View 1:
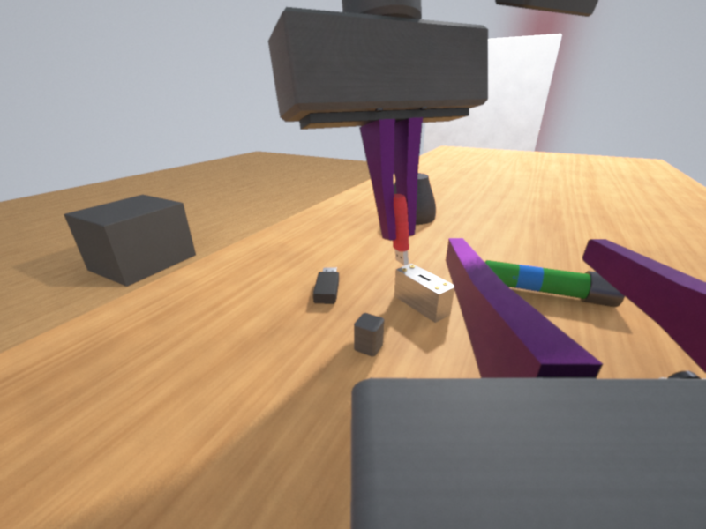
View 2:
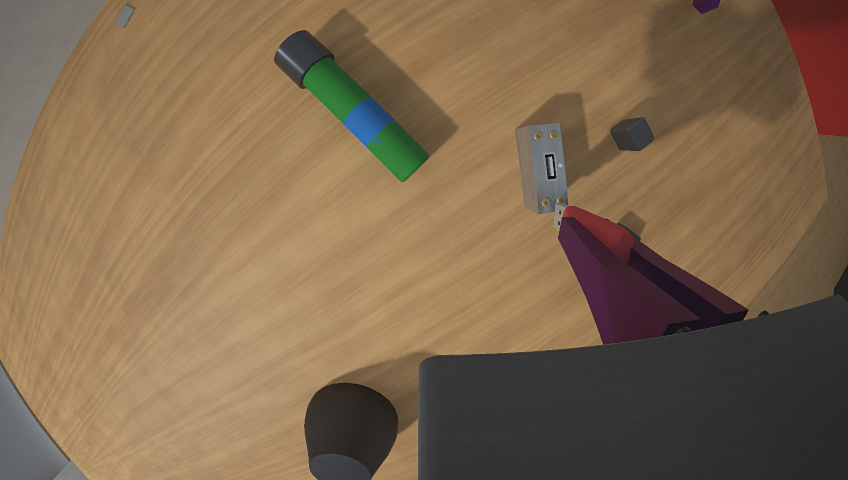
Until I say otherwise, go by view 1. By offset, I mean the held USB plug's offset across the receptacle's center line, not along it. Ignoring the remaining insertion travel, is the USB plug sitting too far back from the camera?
Yes.
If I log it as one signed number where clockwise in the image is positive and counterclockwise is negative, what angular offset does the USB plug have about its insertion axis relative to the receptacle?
10°
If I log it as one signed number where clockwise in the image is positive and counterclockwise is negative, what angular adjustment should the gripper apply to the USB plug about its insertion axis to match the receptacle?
-10°
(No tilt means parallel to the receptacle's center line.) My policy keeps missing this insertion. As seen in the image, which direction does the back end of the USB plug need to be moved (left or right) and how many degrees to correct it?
Right, 7 degrees
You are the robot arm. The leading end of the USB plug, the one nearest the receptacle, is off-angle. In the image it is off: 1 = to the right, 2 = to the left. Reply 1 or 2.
1
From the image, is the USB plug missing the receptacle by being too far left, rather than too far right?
Yes
